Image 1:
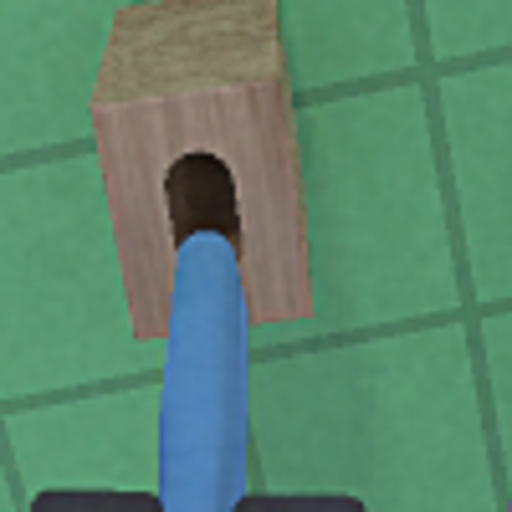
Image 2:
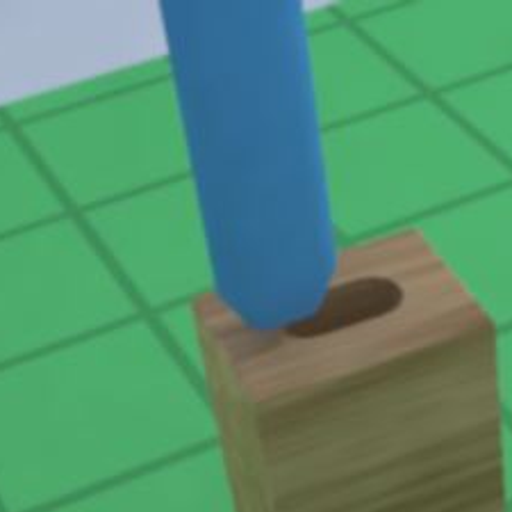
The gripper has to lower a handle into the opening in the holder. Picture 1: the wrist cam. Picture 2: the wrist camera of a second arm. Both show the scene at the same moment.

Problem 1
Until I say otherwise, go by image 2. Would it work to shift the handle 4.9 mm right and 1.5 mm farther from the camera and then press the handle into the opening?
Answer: No. Twist the handle 2.7° clockwise, as seen from its rear end. Then make that move, and slide it straight in.
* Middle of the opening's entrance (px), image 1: [204, 215]
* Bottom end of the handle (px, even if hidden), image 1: [213, 273]
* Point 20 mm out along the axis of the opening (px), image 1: [198, 297]
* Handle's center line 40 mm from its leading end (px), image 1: [202, 470]
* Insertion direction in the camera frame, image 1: [0.00, -0.47, 0.88]
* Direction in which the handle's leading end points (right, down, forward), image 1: [0.00, -0.47, 0.88]
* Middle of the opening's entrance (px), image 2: [339, 307]
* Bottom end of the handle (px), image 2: [283, 313]
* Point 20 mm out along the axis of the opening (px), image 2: [311, 103]
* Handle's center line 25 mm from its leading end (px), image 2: [239, 48]
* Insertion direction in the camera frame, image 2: [0.05, 0.71, 0.70]
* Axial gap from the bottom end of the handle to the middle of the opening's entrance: 1.2 mm
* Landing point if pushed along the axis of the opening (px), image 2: [285, 324]
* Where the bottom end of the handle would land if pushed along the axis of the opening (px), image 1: [213, 269]
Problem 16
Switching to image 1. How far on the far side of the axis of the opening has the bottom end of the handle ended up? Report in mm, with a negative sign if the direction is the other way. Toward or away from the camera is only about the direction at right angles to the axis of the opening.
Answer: 5.0
